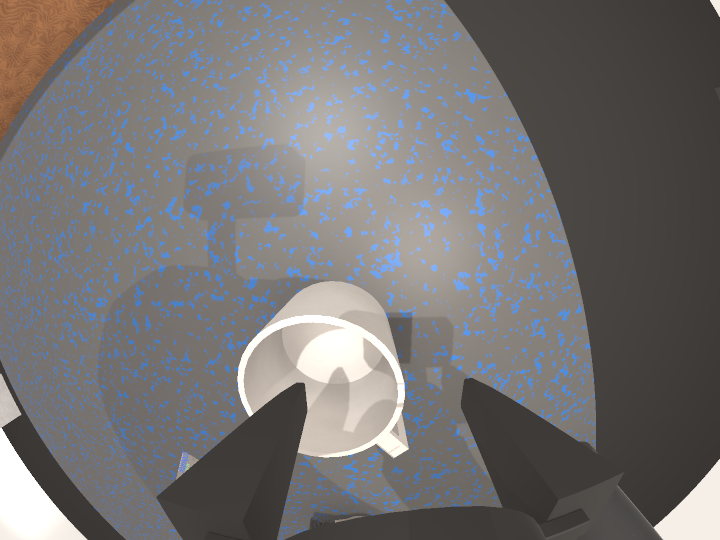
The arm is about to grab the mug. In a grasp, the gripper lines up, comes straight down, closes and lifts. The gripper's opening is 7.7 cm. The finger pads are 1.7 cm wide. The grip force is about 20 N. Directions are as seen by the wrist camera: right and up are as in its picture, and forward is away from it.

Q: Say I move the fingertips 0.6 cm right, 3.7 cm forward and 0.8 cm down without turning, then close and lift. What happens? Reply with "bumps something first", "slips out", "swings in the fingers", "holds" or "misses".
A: holds

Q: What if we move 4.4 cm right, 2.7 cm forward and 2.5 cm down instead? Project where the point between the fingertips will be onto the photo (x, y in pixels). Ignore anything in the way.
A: (452, 412)

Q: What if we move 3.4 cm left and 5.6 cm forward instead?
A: (327, 362)

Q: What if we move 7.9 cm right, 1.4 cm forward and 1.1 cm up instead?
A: (520, 358)

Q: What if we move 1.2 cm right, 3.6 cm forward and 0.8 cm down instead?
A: (400, 384)
